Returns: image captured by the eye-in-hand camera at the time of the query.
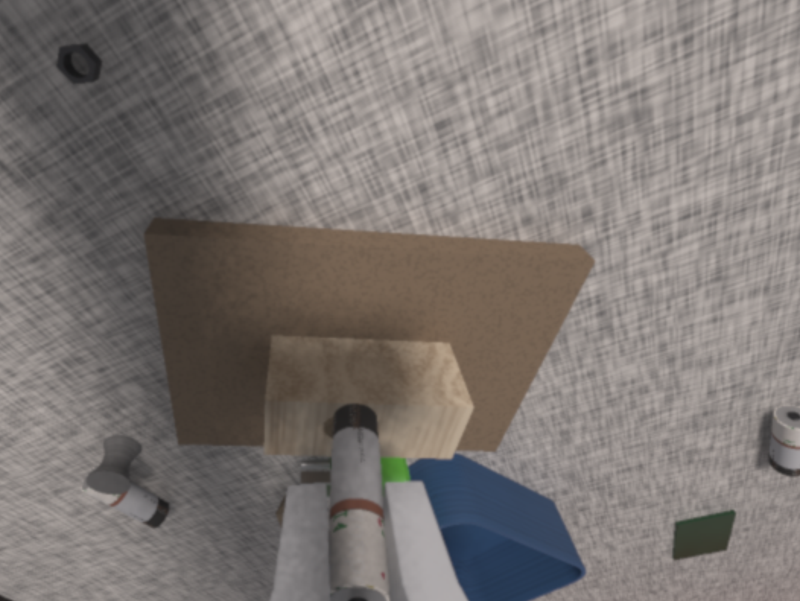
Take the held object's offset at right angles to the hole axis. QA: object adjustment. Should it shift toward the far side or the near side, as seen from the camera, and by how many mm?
Far side, 16 mm
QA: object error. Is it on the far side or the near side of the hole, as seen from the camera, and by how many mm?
Near side, 16 mm
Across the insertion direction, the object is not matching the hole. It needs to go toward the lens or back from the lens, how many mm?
Back from the lens, 16 mm.
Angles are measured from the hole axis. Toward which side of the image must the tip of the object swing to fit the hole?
Left
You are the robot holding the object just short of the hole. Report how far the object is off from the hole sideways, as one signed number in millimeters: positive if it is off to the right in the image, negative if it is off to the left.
+4 mm
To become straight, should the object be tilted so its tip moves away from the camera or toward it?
It should be tilted so its tip moves toward the camera.
